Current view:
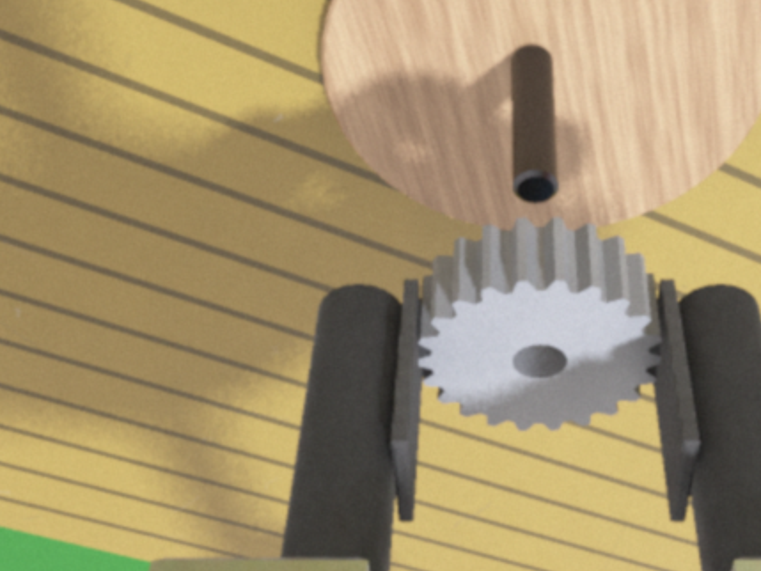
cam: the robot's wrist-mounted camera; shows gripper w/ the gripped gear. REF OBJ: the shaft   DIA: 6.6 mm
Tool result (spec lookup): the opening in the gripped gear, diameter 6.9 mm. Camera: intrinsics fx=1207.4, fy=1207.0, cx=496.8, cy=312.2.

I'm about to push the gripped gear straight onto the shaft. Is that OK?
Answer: Yes. It's lined up and straight, so push it straight on.
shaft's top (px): [535, 190]
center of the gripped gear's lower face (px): [538, 299]
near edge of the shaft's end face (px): [535, 176]
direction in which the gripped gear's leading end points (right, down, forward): [0.00, -0.77, 0.64]
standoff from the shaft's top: 20 mm
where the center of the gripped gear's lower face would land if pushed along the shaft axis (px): [534, 190]
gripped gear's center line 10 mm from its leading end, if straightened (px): [539, 360]
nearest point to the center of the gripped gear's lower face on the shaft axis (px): [538, 299]
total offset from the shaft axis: 0 mm
